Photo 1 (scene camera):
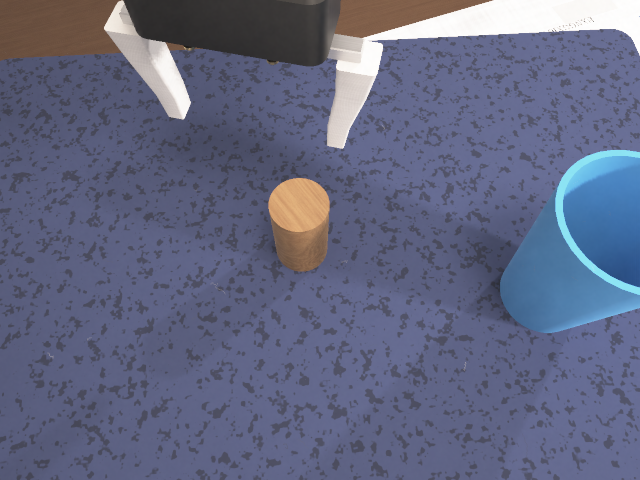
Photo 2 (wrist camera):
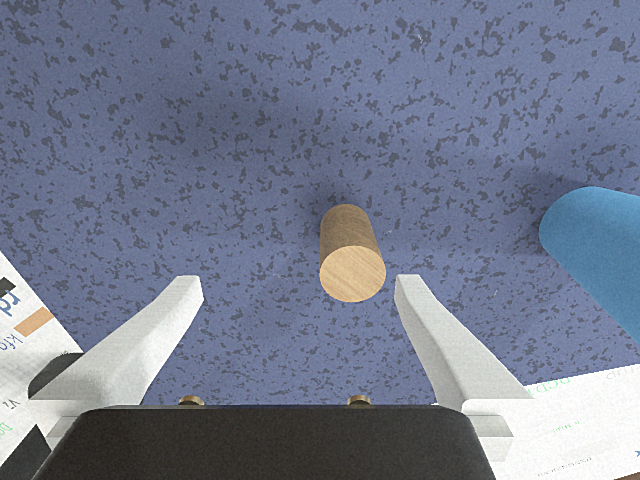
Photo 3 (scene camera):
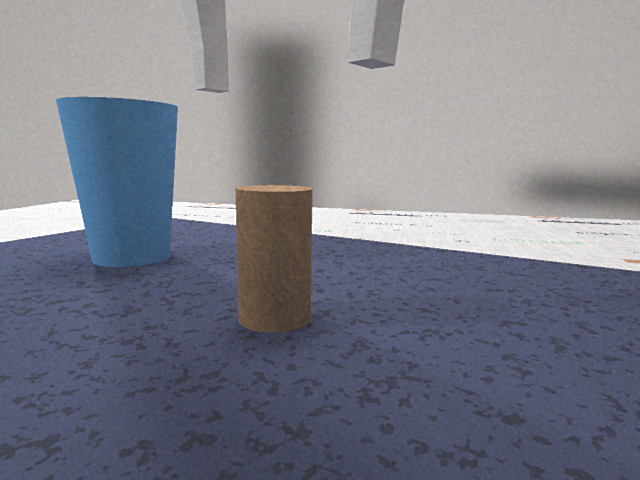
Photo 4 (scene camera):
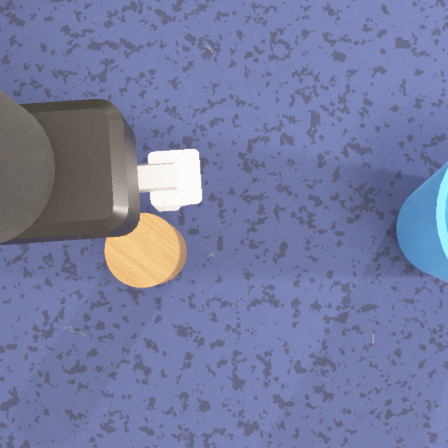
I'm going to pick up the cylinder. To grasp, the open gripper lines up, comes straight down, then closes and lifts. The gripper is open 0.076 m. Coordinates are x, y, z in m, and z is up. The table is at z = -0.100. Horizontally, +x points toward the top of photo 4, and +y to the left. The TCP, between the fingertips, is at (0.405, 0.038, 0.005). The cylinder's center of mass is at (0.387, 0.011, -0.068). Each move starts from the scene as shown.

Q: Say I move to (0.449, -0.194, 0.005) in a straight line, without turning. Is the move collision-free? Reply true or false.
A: false

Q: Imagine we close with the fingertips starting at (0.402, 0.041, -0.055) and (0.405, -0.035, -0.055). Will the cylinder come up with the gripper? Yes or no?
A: No

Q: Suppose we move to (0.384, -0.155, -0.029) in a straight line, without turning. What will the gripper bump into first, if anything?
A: The cup

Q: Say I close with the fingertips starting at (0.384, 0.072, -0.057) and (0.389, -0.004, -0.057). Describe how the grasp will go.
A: A finger hits the cylinder on the way in.

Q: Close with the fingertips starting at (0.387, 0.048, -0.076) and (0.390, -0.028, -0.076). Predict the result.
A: It's held firmly, and lifts cleanly.

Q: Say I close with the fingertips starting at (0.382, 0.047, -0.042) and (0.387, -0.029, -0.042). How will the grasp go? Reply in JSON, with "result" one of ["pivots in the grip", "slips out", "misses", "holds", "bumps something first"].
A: {"result": "holds"}

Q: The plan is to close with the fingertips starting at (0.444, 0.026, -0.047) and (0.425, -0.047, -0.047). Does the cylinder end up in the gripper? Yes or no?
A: No

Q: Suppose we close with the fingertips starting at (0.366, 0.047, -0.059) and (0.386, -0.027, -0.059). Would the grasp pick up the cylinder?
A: Yes.

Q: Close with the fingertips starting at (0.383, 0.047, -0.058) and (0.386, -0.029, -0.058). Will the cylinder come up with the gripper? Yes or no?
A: Yes

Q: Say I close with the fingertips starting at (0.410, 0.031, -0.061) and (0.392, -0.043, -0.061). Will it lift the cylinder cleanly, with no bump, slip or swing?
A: No
